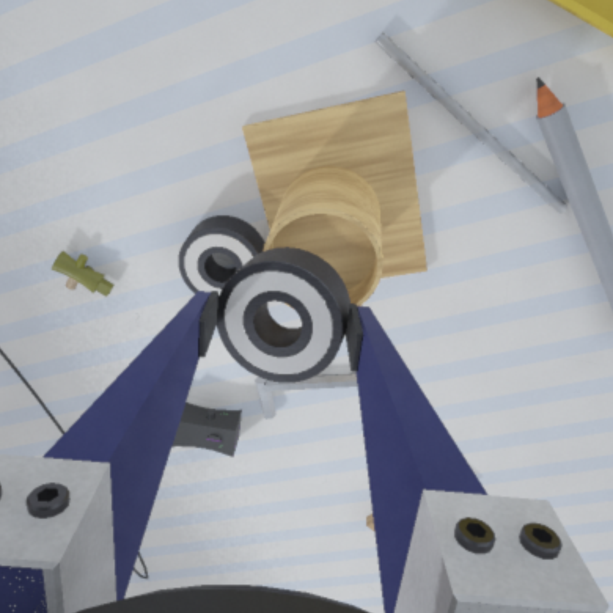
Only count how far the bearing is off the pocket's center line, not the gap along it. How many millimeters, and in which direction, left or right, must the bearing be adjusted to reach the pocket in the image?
8.0 mm, right

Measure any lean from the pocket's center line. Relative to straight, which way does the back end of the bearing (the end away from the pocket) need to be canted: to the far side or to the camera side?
Far side

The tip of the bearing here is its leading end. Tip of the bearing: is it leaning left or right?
Right.

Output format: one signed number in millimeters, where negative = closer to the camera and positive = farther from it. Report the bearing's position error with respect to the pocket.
1.6
